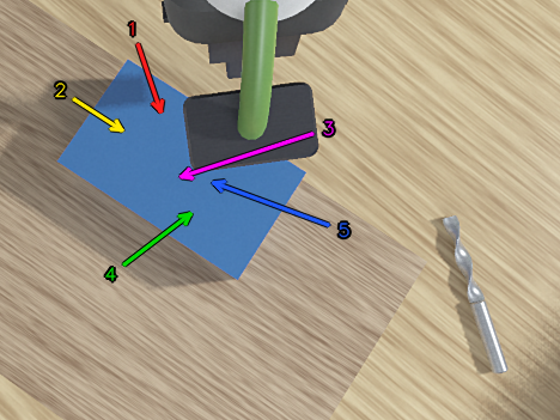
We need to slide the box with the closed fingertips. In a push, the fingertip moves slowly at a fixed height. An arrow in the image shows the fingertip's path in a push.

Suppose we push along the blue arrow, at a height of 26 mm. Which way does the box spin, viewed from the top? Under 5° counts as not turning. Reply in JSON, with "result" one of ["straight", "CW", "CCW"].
{"result": "straight"}
